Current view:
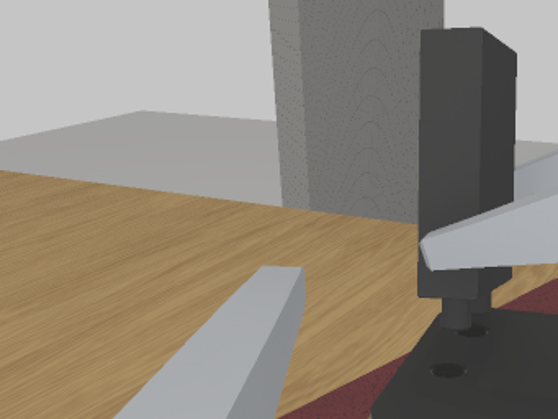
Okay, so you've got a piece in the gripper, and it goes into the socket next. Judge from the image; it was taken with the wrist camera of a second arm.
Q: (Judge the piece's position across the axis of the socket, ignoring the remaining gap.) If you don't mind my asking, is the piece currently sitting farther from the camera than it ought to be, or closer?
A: farther

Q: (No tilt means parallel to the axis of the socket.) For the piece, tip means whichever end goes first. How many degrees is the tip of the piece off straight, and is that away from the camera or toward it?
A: 13°, toward the camera

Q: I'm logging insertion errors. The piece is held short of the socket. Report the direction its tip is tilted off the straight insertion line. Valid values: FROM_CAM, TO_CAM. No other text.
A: TO_CAM

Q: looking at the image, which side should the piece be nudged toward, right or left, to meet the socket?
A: left

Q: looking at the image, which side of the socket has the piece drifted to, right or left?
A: right

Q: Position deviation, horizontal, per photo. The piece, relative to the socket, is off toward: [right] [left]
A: Right
